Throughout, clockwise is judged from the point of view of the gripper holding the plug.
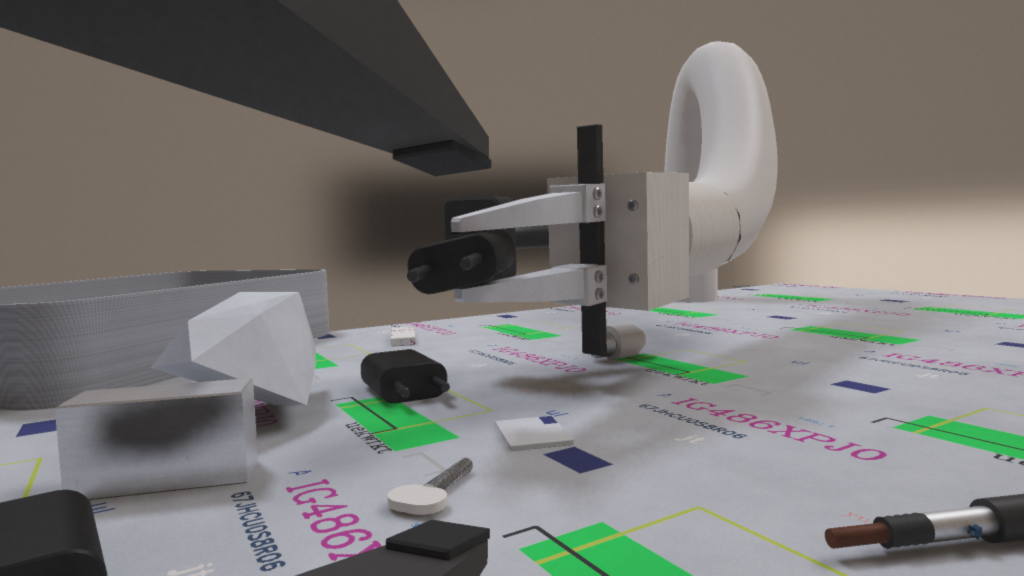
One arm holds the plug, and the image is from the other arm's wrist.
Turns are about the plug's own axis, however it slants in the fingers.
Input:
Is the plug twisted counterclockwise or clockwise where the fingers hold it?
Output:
Clockwise
